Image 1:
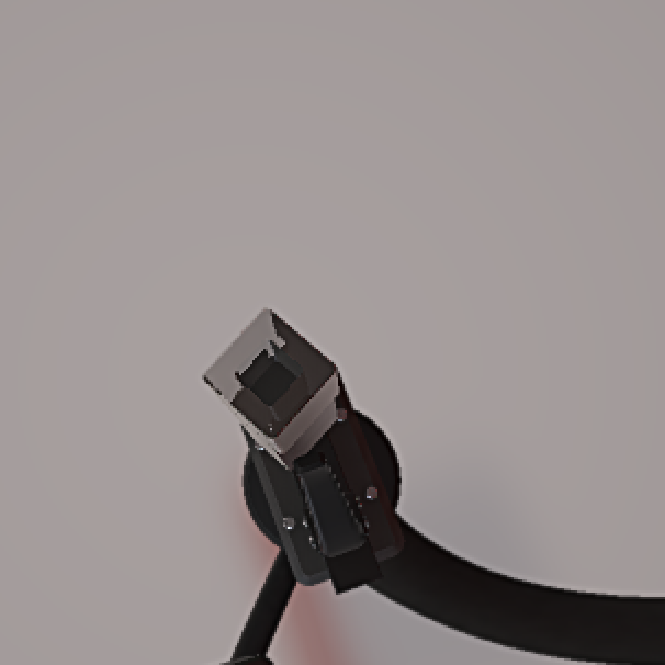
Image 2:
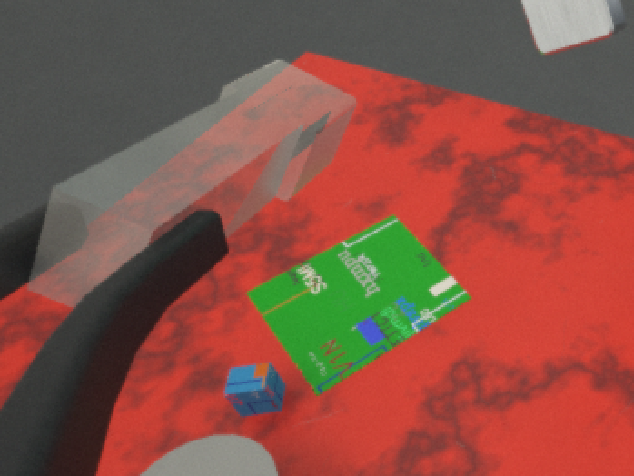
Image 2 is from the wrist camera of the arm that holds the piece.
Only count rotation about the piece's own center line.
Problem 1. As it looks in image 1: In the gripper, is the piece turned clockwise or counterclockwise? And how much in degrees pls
counterclockwise, 28°
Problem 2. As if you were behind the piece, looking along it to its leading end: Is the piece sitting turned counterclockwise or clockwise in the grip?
clockwise
